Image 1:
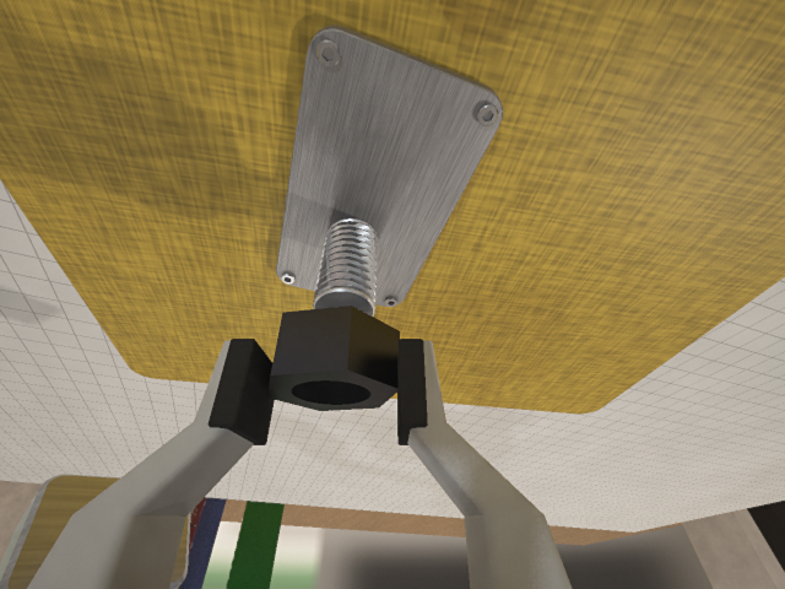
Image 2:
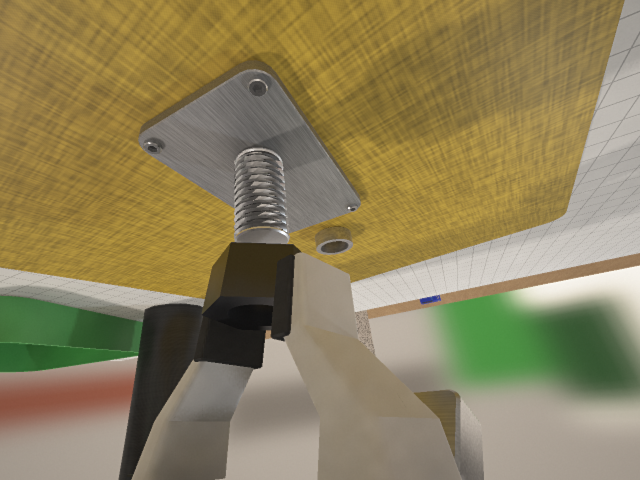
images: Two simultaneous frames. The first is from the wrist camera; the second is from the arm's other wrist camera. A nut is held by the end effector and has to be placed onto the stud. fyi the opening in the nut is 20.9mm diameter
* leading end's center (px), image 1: [337, 335]
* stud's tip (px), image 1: [344, 311]
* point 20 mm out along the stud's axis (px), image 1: [337, 367]
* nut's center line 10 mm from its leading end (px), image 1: [333, 368]
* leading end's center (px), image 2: [267, 267]
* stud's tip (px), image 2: [262, 241]
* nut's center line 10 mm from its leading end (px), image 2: [264, 295]
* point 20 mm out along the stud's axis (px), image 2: [264, 296]
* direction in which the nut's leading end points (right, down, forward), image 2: [0.00, -0.84, 0.54]
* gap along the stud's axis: 10.0 mm
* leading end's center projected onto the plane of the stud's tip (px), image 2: [266, 241]
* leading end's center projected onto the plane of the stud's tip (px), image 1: [340, 309]
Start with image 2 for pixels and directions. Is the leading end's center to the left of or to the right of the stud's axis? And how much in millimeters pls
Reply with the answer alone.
1.3 mm right
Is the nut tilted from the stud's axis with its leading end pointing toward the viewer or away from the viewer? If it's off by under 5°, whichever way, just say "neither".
away
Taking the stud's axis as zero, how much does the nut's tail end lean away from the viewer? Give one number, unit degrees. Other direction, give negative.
-6
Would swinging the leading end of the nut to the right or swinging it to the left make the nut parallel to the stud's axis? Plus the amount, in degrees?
8° left
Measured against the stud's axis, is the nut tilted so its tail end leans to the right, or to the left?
left
